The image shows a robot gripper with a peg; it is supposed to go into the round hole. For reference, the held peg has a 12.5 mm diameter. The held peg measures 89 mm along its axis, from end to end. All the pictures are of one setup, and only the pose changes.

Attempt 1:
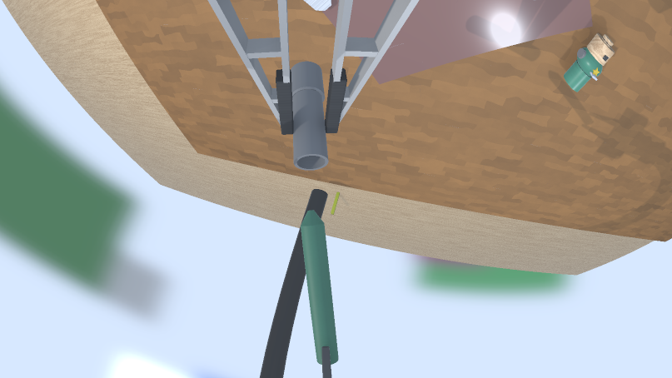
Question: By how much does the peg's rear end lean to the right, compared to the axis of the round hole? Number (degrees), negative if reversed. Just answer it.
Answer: 3
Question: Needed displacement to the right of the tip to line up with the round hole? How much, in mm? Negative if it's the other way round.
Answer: 2
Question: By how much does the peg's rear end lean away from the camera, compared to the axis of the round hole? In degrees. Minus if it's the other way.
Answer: 20
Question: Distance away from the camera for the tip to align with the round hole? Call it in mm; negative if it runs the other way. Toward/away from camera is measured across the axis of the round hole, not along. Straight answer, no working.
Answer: -8
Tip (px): (310, 210)

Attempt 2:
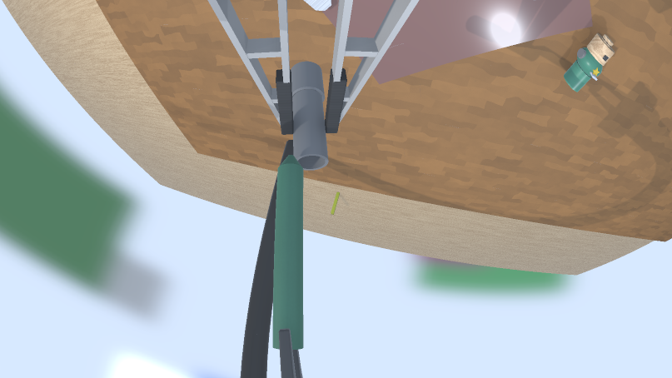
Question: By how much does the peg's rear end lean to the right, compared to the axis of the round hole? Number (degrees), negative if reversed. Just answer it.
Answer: -3
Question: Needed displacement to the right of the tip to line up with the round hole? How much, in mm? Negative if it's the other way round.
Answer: 10
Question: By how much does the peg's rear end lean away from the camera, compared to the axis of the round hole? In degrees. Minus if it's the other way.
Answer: -1
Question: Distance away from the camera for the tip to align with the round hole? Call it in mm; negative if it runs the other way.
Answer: 10
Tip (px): (291, 156)

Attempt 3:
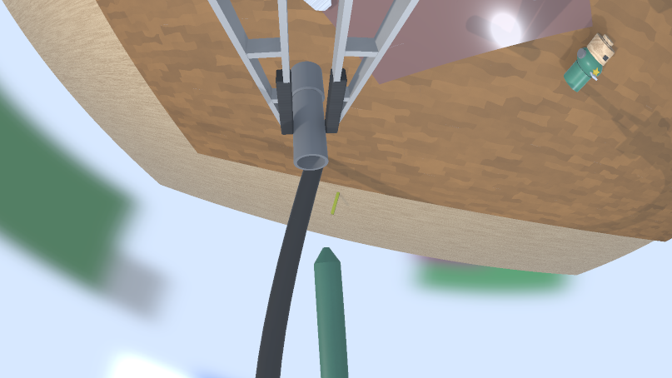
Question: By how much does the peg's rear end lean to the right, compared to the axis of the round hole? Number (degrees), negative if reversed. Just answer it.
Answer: 0
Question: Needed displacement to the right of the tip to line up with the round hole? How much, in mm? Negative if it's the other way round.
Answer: -5
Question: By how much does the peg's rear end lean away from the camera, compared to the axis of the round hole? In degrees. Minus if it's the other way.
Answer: 2
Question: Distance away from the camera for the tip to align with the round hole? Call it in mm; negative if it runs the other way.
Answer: 0
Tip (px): (326, 247)

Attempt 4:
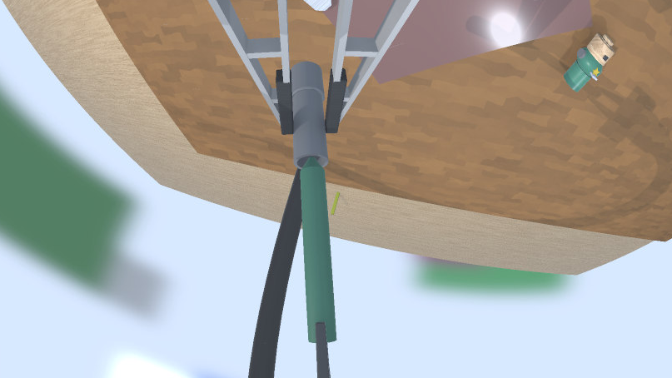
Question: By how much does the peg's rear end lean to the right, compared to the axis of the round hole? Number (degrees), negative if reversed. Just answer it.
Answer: 0
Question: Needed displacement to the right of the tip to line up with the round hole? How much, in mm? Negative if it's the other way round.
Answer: 0
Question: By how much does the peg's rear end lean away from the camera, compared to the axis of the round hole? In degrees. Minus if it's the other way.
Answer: 3
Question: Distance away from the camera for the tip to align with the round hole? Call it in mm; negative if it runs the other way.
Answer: 5
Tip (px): (311, 158)

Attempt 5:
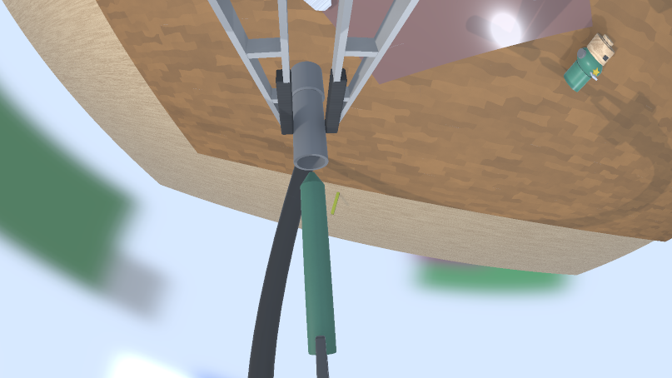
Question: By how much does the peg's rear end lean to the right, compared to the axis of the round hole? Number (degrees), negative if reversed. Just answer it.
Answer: 0
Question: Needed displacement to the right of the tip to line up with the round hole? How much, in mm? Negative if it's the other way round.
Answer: 0
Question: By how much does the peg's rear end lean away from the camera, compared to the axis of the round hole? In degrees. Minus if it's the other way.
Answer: 0
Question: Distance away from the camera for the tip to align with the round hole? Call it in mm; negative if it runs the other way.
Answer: 0
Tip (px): (311, 173)

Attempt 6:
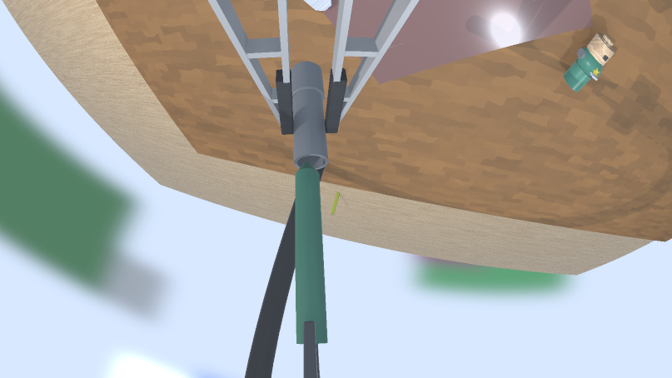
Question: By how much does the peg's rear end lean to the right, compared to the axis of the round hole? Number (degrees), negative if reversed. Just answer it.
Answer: -1
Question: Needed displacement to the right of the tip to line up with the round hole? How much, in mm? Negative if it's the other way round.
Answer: 2
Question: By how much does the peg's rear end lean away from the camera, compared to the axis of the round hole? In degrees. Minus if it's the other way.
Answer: -8
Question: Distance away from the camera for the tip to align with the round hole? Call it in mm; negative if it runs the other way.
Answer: 0
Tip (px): (306, 163)

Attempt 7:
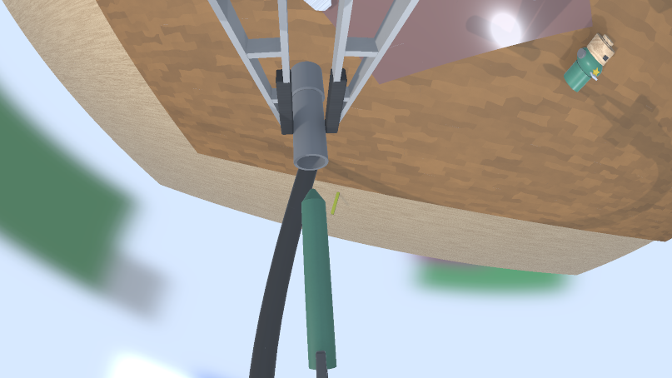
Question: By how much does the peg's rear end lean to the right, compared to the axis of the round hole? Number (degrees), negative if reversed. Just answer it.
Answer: 0
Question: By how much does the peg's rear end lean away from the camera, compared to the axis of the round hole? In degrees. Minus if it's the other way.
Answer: -2
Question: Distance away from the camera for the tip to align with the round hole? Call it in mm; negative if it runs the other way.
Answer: -5
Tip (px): (312, 189)

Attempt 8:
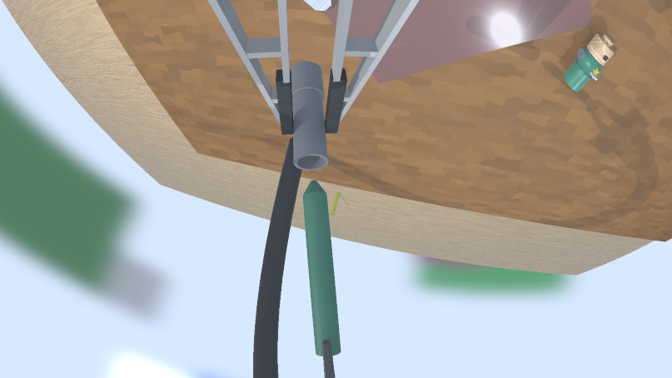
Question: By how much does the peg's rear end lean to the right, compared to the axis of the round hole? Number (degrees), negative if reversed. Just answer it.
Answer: 1
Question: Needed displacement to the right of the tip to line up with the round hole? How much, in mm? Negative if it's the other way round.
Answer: -1
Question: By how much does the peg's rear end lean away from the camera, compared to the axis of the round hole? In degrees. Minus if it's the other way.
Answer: 9
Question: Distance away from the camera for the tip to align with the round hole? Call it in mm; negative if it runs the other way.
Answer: -1
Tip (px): (313, 180)
